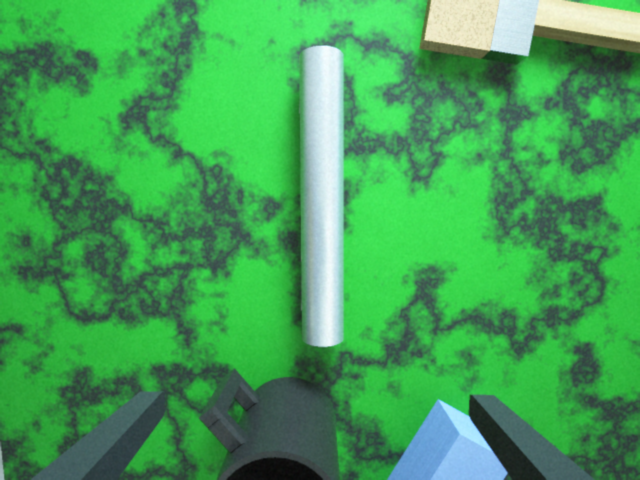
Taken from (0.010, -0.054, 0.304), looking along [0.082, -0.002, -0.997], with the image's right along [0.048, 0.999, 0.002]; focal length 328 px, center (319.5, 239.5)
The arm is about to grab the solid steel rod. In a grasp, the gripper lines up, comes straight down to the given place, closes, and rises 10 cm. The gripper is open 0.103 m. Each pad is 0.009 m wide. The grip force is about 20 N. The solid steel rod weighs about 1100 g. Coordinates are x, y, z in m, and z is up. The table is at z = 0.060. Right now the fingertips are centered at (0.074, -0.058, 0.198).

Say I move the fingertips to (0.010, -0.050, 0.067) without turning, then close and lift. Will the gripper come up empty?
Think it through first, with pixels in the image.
Open fingertips: (253, 212) and (396, 213)
Their height above the table: 0.007 m
Way in: clear.
The fingers overlap it by 0.022 m from their tips.
Width at the pads: 0.029 m
Once gripped, the pads press on it head-on.
Weight: about 1100 g
Center of mass: (322, 202), 0.007 m horizontally from the middle of where it's gripped
The pads can hold that.
Answer: No

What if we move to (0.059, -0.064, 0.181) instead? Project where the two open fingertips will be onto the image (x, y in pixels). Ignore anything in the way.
(167, 339) and (432, 341)

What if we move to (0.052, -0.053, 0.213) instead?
(150, 357) and (507, 361)
